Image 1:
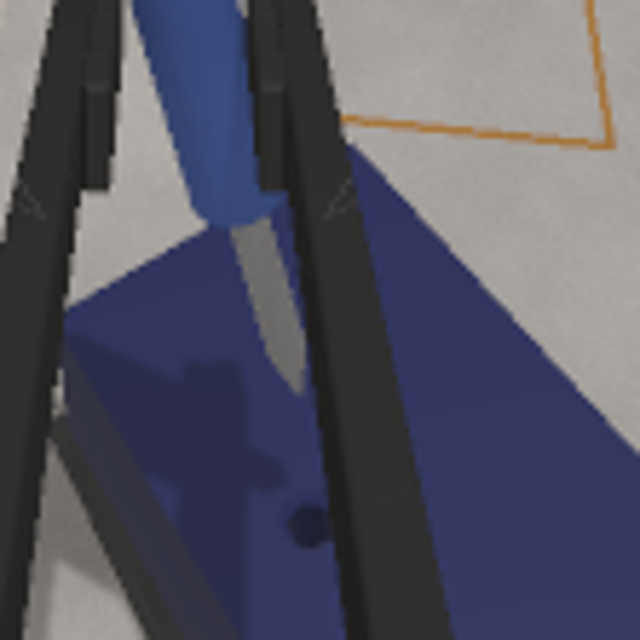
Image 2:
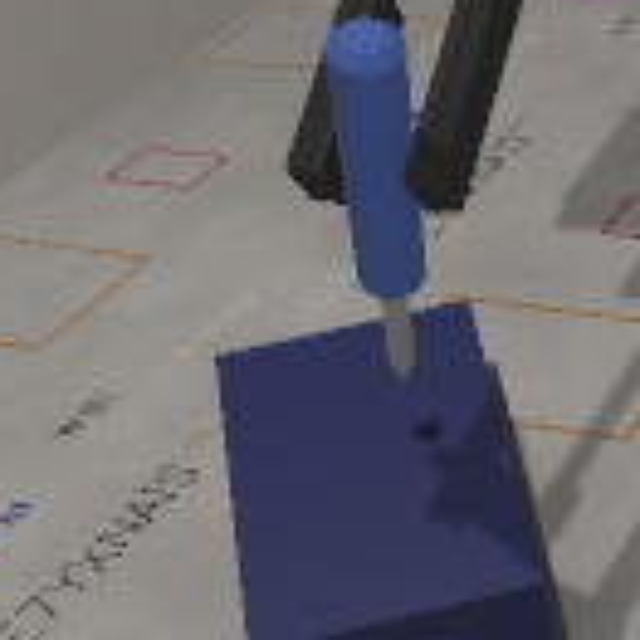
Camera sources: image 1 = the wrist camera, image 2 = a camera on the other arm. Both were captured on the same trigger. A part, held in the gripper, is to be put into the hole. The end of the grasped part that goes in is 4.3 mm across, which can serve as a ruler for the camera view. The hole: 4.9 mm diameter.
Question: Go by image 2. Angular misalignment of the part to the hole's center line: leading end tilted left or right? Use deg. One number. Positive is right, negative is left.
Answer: -5
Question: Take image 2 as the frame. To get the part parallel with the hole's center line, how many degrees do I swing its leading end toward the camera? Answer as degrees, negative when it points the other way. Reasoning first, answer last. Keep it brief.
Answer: If it were straight, the part would be seen about 45° from end-on
It's seen about 36° from end-on
Its back end leans 45 - 36 = 9° toward the camera, so its leading end points away from the camera
Answer: 9
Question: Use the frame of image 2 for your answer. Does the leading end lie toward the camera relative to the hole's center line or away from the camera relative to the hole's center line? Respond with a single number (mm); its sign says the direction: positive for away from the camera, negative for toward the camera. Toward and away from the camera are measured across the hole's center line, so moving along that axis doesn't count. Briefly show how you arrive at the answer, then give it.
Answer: Image 2: leading end at (404, 379), hole at (427, 429)
Image 1: leading end at (299, 393), hole at (309, 519)
Let g be the gap along the axis, d the offset away from image 2's camera, and s the offset to the right in image 2
s ≈ -1.6 mm
In image 2 it looks 9.3 mm out along the axis: 0.68 g + 0.73 d = 9.3
In image 1 it looks 11.5 mm out along the axis: 0.55 g - 0.7 d - 0.45 s = 11.5
Solving: g = 16.4 mm, d = -2.5 mm
Answer: -2.5
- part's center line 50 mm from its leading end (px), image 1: (190, 23)
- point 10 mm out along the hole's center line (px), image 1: (305, 459)
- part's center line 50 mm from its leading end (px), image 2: (381, 182)
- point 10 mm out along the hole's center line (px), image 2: (417, 392)
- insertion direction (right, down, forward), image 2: [0.04, 0.65, 0.76]
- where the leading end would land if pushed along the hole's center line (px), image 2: (421, 441)
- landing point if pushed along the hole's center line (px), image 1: (307, 493)
